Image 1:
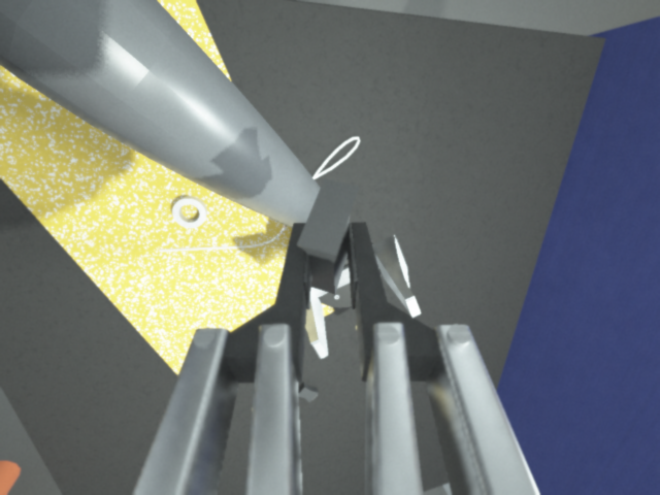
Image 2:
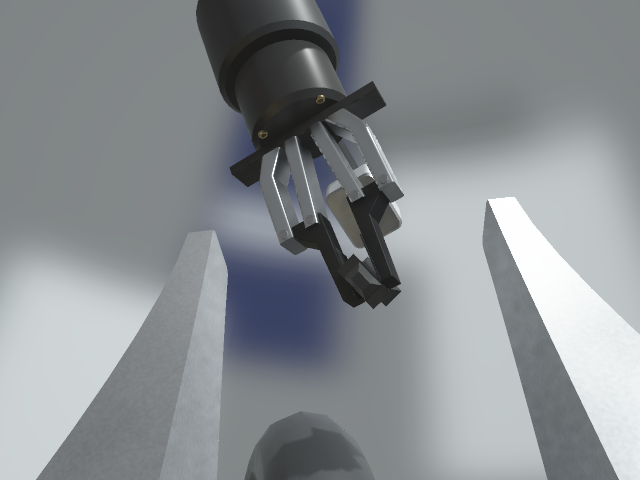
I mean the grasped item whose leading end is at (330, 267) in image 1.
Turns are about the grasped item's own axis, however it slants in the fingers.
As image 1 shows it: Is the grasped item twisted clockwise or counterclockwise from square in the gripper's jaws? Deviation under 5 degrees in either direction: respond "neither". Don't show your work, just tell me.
Clockwise

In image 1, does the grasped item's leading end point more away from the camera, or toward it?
Away
